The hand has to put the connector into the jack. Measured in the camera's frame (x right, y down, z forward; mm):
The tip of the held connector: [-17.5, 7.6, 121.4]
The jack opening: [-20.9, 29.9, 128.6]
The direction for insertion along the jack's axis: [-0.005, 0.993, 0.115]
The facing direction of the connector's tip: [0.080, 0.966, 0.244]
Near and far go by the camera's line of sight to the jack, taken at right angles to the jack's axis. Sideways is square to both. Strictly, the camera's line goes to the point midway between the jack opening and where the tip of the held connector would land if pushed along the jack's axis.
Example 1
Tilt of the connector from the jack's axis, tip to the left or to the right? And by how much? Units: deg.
right, 6°
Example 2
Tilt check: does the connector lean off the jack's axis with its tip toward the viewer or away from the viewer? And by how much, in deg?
away, 7°
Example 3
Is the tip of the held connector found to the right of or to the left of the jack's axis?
right
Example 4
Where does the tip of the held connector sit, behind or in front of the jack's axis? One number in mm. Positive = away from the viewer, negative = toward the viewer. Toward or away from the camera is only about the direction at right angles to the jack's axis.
-5.1
